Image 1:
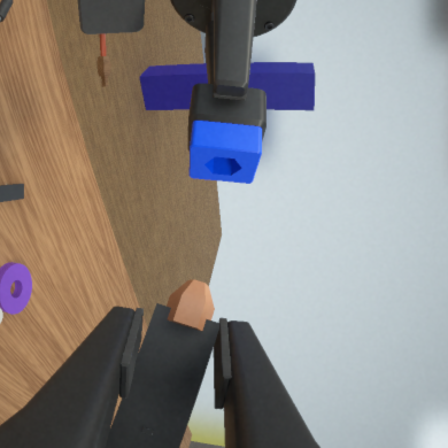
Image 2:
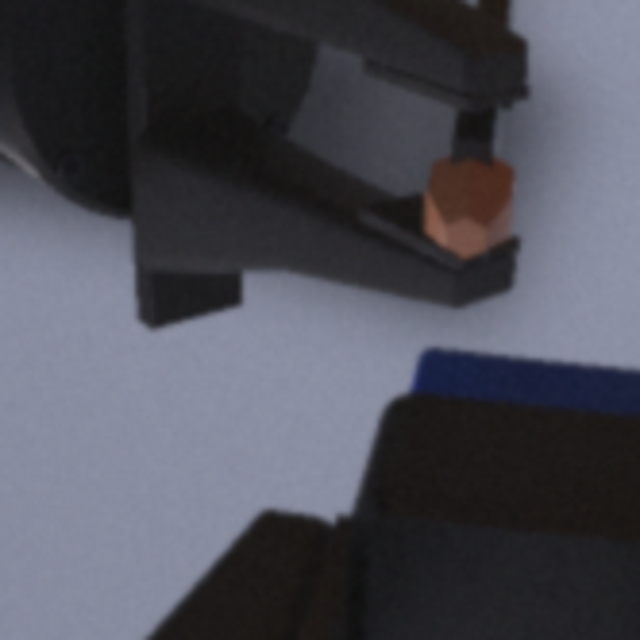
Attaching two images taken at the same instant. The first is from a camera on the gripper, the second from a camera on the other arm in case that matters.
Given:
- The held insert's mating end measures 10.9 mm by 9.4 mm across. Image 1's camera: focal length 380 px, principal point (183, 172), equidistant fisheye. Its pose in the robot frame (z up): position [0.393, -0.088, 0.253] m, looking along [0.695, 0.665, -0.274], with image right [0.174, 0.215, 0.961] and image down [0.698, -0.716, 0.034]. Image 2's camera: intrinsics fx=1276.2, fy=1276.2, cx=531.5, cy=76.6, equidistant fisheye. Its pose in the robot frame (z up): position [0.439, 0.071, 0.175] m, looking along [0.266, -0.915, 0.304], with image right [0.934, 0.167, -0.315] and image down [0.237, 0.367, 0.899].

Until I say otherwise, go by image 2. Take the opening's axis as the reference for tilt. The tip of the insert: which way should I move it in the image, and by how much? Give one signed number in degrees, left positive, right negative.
2.4°
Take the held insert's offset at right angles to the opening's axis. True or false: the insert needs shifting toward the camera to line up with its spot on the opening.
False
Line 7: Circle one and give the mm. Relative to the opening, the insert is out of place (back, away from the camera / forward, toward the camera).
Forward, toward the camera, 3.5 mm
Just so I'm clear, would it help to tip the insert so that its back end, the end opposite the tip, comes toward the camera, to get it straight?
No
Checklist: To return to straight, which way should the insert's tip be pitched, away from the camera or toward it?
The tip should be pitched 11.4° toward the camera.
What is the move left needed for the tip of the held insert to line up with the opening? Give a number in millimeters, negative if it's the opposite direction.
-8.9
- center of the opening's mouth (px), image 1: (223, 166)
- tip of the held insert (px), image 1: (198, 283)
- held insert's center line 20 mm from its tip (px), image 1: (171, 363)
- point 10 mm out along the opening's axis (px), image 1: (221, 196)
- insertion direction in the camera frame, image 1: [0.11, -0.86, 0.50]
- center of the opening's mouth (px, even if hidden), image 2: (526, 466)
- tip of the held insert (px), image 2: (465, 238)
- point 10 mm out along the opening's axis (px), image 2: (532, 407)
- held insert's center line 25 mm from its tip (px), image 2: (480, 127)
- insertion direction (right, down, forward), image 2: [-0.04, 0.25, -0.97]
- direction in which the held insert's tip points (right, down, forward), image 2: [-0.03, 0.44, -0.90]
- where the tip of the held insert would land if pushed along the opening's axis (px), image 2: (423, 412)
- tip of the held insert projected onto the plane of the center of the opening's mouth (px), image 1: (211, 149)
